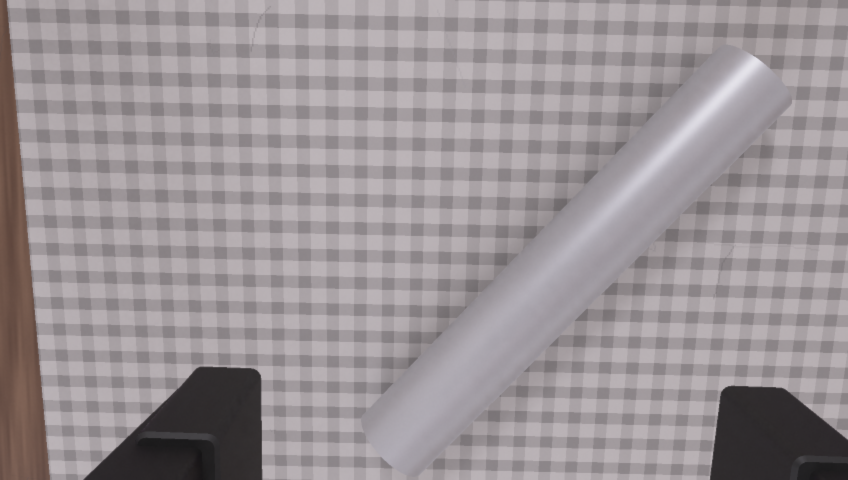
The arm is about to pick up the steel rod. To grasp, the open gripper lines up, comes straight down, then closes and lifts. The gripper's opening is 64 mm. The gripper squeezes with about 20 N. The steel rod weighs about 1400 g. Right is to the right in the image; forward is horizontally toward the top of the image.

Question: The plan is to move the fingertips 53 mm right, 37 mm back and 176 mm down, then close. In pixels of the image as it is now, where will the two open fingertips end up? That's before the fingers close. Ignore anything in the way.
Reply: (503, 312) and (663, 318)

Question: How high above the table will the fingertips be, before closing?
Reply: 17 mm

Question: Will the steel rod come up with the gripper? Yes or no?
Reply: No

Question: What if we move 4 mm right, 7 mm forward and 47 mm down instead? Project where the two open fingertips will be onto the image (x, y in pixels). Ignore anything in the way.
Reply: (333, 292) and (644, 303)

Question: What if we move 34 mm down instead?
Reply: (304, 348) and (641, 361)

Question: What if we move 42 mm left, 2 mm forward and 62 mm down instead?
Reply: (144, 296) and (423, 307)

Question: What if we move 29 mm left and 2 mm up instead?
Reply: (51, 437) and (509, 453)
